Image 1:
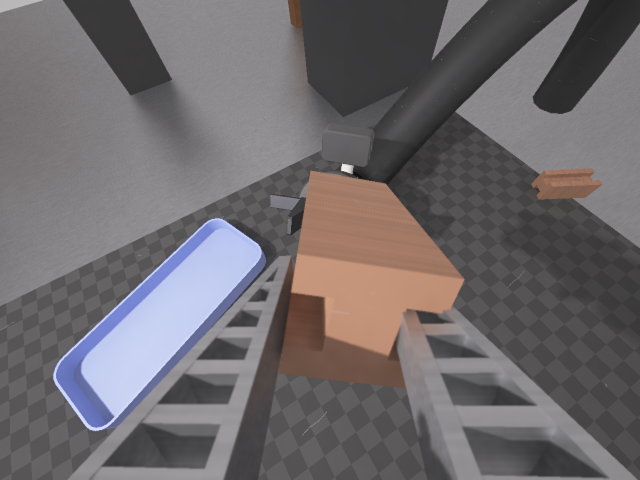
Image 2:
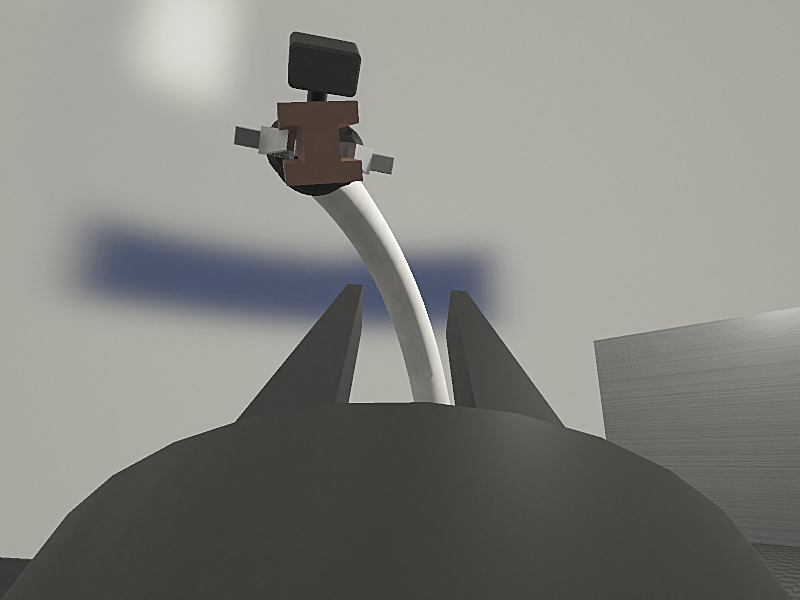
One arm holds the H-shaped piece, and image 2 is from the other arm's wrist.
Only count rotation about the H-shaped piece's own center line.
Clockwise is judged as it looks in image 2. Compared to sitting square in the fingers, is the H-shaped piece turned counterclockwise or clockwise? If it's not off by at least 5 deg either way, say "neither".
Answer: counterclockwise
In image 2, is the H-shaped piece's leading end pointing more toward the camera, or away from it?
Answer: toward
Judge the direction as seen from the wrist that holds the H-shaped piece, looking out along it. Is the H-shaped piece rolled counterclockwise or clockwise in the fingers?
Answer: clockwise
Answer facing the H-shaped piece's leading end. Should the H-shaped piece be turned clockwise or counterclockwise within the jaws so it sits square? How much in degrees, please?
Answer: clockwise, 14 deg
